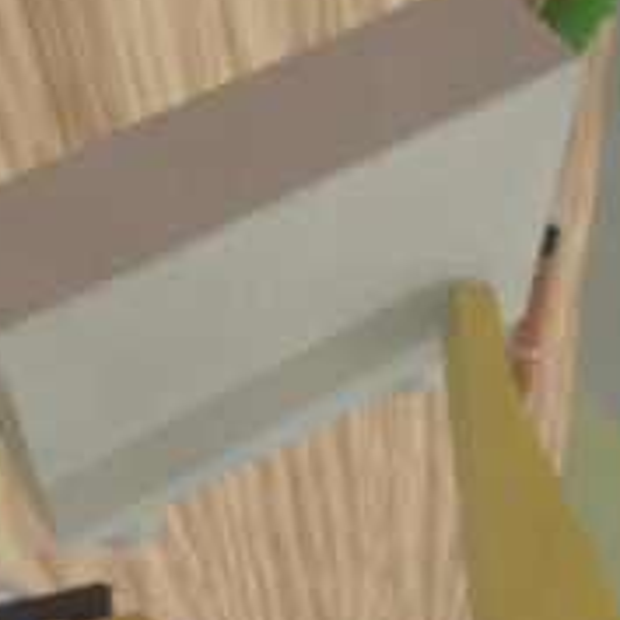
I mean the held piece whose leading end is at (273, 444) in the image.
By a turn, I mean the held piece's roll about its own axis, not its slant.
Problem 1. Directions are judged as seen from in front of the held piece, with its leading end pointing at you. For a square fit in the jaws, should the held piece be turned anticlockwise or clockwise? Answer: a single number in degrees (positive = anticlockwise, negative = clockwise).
30
